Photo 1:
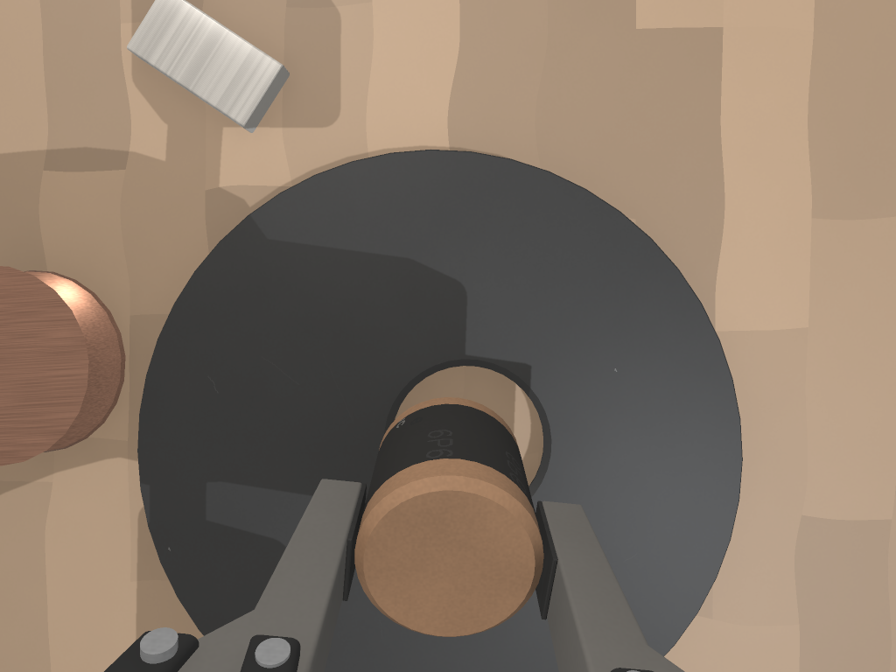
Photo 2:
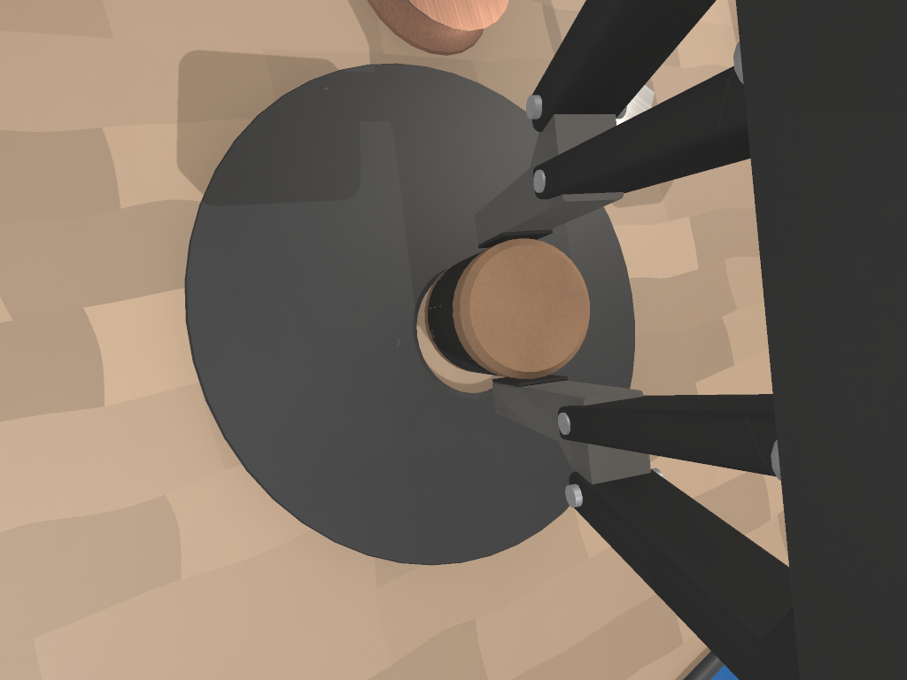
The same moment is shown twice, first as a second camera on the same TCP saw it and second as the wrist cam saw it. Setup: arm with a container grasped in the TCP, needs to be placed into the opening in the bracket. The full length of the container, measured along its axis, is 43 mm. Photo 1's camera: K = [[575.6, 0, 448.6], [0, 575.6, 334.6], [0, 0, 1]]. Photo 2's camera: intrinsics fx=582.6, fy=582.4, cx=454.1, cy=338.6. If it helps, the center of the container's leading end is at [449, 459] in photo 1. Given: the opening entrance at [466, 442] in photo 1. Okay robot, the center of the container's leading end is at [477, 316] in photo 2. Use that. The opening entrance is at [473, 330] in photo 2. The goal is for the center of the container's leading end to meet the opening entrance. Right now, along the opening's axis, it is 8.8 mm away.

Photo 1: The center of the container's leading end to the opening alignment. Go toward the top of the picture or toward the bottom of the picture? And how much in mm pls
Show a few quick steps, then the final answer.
Leading end at [449, 459], opening at [466, 442]
Gap along the axis ≈ 8.8 mm
Pushed straight in, it lands at [450, 452]
Its miss has a component of 9.7 px toward the bottom of the picture
Scale that way ≈ 3.52 px/mm
Offset = 9.7 / 3.52 = 2.8 mm
Answer: Up, 2.8 mm
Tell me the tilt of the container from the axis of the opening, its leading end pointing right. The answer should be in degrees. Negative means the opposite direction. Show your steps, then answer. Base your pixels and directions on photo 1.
Leading end at [449, 459]
30 mm back along its center line: [449, 526]
If it were straight, that would be at [441, 493]
The difference has a component of 7.8 px right
At about 4.61 px/mm, that's 7.8 / 4.61 = 1.7 mm
Its tail end leans asin(1.7 / 30) = 3° that way, so its leading end points left
Answer: -3
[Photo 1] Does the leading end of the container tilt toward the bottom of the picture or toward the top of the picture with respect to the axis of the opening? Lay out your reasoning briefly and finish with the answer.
Leading end at [449, 459]
30 mm back along its center line: [449, 526]
If it were straight, that would be at [441, 493]
The difference has a component of 34.4 px toward the bottom of the picture
At about 4.58 px/mm, that's 34.4 / 4.58 = 7.5 mm
Its tail end leans asin(7.5 / 30) = 14° that way, so its leading end points toward the top of the picture
Answer: Up
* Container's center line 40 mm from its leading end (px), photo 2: [525, 309]
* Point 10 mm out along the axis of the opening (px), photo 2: [489, 327]
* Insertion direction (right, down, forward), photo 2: [-0.50, 0.12, 0.86]
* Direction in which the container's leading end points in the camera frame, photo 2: [-0.28, 0.01, 0.96]
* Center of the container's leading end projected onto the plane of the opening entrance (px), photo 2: [464, 319]
